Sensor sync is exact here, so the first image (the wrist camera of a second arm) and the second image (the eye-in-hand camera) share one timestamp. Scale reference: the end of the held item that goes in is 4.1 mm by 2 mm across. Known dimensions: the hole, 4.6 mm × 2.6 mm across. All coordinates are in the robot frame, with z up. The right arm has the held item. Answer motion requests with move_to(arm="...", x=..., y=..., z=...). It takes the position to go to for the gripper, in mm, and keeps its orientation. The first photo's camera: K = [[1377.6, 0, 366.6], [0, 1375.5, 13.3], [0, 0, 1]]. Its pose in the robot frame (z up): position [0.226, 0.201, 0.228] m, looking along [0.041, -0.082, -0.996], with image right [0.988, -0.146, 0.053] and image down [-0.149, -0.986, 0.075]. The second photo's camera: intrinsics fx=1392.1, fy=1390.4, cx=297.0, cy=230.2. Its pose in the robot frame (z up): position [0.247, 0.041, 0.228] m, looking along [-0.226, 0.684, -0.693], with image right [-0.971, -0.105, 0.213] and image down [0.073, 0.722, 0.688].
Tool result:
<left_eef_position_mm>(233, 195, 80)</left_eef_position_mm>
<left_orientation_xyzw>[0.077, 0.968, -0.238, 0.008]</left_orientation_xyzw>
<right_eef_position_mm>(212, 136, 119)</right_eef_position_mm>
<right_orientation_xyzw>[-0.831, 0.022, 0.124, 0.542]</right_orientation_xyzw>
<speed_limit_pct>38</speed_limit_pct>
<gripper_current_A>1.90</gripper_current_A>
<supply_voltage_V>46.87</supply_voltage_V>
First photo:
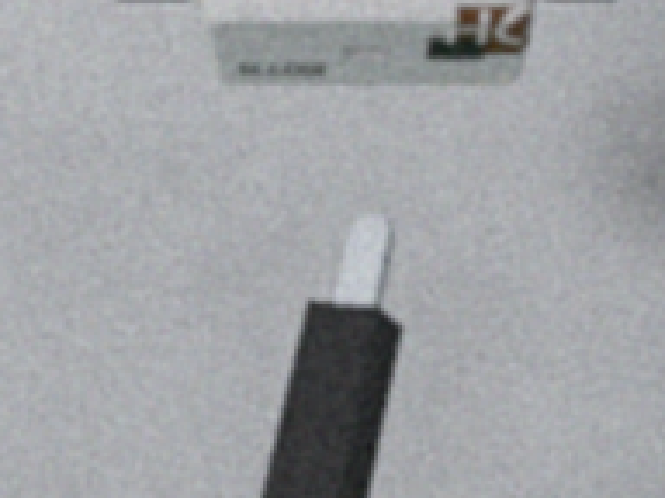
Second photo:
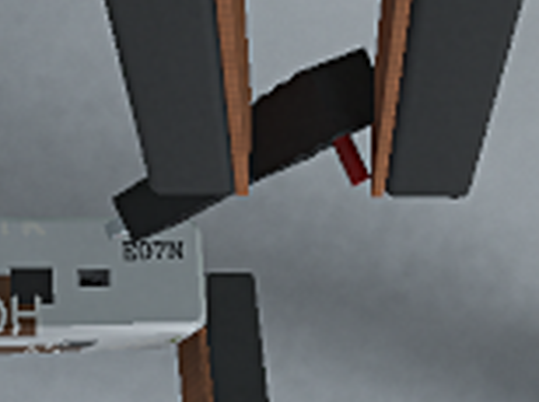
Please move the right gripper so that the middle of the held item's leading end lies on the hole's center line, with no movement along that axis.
move_to(arm="right", x=211, y=138, z=121)
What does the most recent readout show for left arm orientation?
[0.077, 0.968, -0.238, 0.008]
